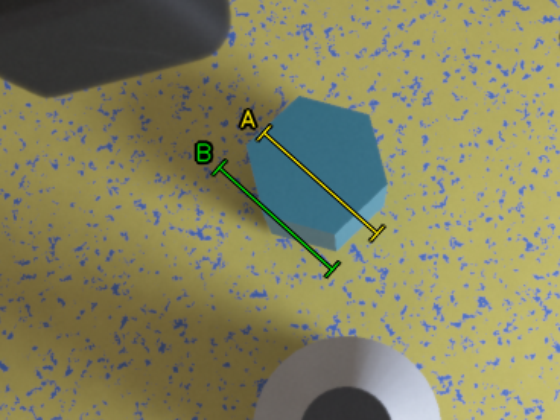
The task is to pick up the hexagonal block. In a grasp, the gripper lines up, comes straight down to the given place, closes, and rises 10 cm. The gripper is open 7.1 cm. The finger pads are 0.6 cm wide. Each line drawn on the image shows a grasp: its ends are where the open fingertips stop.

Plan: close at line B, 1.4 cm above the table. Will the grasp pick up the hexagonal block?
No
